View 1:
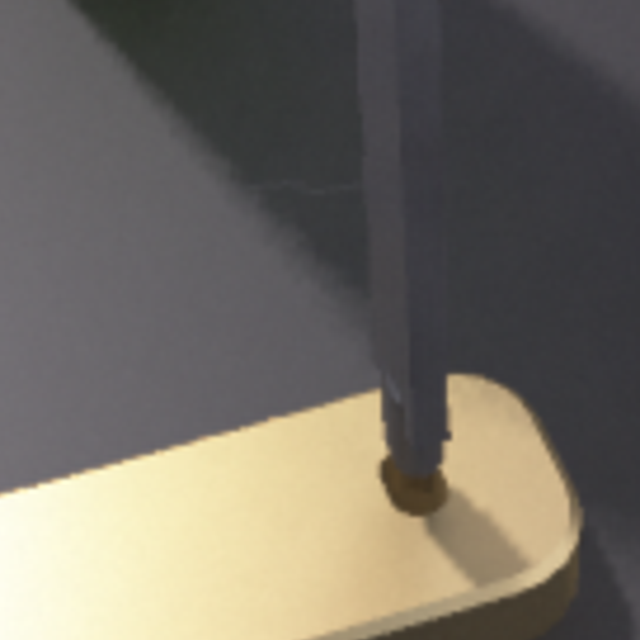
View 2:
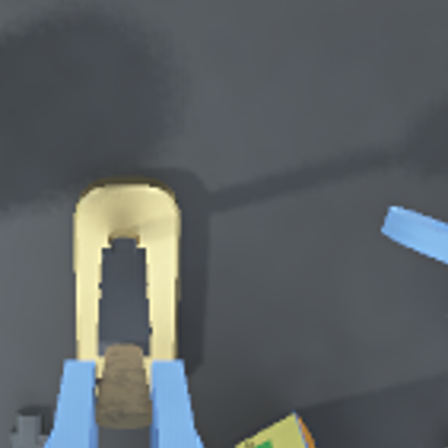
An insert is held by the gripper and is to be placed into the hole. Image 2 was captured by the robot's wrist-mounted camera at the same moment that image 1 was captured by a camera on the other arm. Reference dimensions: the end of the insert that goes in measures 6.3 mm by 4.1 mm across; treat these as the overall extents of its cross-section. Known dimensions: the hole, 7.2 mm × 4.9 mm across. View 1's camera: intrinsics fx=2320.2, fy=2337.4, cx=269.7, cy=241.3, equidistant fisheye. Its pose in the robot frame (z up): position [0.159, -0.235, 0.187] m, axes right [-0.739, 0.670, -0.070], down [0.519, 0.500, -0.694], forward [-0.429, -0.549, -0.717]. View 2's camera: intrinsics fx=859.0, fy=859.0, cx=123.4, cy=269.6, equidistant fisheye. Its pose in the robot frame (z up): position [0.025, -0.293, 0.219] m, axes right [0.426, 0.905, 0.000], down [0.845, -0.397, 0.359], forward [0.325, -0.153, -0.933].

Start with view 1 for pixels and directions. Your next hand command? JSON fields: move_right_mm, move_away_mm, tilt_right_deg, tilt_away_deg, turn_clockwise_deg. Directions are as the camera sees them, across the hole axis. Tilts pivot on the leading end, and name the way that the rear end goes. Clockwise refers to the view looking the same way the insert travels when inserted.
{"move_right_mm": -0.1, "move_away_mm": 0.0, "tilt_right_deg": 0, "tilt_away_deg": 0, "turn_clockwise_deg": 0}
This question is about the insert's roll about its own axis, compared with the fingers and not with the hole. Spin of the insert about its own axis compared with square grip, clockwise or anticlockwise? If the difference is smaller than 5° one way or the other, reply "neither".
neither
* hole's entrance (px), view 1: (413, 481)
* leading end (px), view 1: (413, 447)
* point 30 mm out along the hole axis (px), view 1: (403, 216)
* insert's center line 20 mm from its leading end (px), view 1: (406, 272)
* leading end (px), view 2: (123, 245)
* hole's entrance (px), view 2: (123, 239)
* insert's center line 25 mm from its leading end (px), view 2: (123, 290)
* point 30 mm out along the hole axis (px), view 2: (123, 292)
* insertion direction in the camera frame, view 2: [0.00, -0.36, 0.93]
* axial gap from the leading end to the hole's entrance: 4 mm
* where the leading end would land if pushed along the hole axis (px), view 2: (123, 239)
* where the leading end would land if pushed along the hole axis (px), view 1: (415, 480)
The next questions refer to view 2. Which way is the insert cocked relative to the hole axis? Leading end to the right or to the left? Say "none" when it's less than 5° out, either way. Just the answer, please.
none
